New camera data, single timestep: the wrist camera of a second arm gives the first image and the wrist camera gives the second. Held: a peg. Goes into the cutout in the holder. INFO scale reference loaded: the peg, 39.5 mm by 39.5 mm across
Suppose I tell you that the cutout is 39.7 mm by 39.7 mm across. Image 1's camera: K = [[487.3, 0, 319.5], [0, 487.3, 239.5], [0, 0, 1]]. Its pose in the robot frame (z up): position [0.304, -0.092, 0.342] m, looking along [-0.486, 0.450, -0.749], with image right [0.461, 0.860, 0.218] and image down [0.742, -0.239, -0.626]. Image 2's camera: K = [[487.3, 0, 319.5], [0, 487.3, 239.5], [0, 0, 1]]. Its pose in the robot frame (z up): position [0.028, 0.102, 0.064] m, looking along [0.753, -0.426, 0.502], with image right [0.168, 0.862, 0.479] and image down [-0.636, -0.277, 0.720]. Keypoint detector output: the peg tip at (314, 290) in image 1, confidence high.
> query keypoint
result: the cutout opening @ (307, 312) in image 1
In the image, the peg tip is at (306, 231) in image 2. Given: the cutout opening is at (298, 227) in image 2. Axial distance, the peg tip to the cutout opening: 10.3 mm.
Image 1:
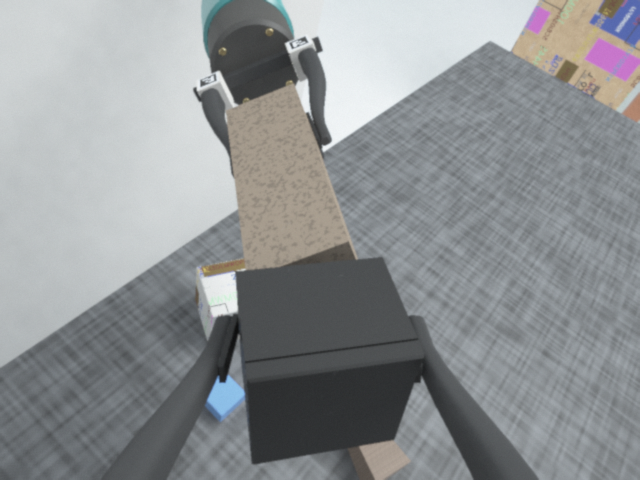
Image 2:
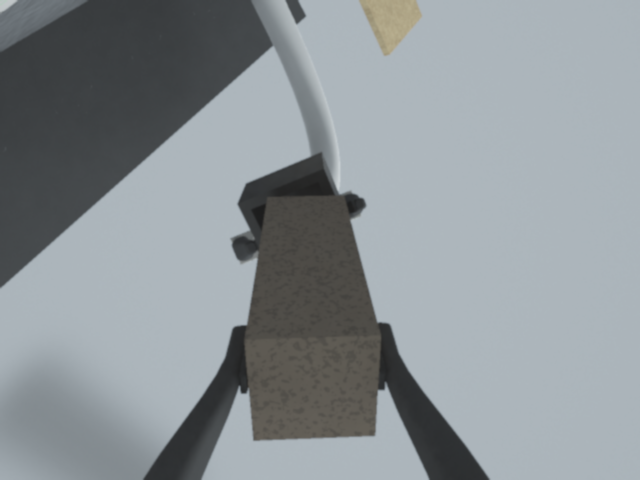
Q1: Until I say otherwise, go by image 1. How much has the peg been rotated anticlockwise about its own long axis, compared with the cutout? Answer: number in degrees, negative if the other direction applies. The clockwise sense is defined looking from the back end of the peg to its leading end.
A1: -22

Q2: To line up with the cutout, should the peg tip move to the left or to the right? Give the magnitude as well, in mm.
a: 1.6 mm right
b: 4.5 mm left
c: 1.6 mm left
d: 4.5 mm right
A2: b

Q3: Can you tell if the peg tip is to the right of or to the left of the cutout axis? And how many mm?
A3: Right, 4.5 mm

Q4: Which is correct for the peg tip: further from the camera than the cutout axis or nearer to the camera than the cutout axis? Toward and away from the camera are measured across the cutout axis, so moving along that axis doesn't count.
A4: Further

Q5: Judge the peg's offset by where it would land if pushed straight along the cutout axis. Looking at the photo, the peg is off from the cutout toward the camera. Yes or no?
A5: No

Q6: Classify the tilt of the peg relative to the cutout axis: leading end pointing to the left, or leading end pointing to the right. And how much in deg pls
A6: Left, 1 deg

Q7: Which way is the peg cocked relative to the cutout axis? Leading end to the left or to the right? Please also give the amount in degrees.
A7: Left, 1 deg

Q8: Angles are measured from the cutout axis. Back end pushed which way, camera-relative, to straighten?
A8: Away from the camera.

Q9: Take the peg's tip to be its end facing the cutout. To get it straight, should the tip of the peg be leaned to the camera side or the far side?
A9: Lean it 2° to the camera side.
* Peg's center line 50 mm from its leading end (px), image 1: (293, 208)
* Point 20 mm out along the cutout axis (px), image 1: (298, 274)
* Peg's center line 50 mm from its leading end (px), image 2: (308, 277)
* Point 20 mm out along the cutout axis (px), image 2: (298, 241)
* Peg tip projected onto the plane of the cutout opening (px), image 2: (306, 224)
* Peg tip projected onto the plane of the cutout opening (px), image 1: (319, 311)
